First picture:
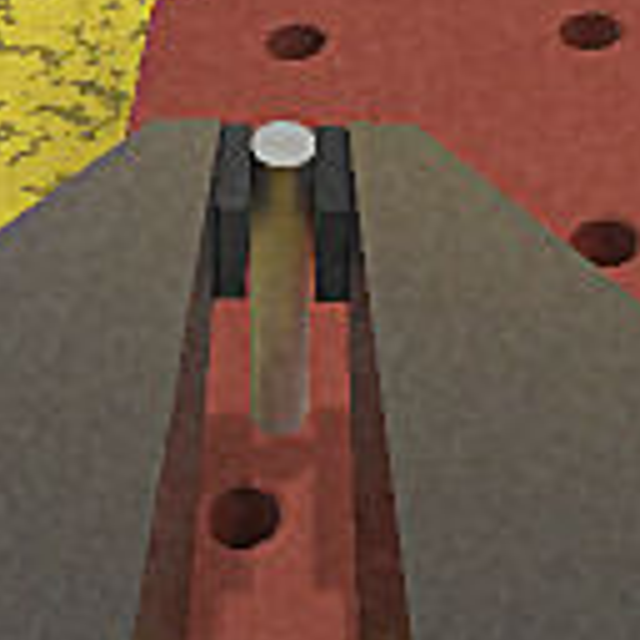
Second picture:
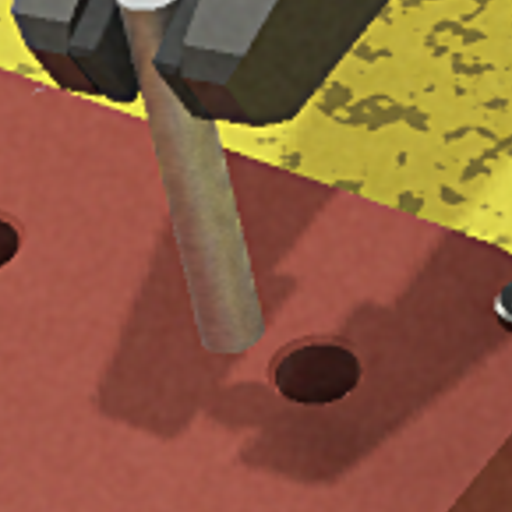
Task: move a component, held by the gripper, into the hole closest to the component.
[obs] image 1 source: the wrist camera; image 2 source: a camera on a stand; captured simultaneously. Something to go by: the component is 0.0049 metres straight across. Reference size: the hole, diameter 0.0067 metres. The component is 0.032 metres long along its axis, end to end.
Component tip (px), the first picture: [277, 412]
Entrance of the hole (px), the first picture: [241, 513]
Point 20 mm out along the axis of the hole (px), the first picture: [212, 353]
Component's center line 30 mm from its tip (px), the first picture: [283, 160]
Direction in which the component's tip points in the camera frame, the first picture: [-0.01, 0.75, 0.66]
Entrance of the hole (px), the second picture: [317, 368]
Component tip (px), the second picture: [232, 333]
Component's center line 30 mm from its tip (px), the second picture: [155, 9]
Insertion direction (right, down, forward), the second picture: [0.05, 0.78, 0.63]
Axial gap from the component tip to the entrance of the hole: 7 mm
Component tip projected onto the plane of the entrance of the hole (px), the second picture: [242, 397]
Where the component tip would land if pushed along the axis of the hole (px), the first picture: [285, 464]

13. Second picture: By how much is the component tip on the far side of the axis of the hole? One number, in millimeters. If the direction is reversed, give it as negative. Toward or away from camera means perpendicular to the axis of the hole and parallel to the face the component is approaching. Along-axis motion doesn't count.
-2

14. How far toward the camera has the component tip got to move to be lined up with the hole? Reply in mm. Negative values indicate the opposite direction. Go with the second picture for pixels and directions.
-2

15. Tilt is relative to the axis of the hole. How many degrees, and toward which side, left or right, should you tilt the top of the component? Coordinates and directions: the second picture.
4 degrees, right

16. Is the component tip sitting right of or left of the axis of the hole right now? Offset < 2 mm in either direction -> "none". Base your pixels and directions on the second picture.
Left

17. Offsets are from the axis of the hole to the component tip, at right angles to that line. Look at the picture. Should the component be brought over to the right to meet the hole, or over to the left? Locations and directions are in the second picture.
right

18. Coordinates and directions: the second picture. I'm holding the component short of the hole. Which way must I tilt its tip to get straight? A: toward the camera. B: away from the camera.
B

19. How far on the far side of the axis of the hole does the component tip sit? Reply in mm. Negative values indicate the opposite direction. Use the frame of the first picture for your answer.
+4

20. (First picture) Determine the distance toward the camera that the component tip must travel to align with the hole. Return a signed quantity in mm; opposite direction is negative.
+4

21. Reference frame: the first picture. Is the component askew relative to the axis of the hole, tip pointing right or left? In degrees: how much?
Left, 7°
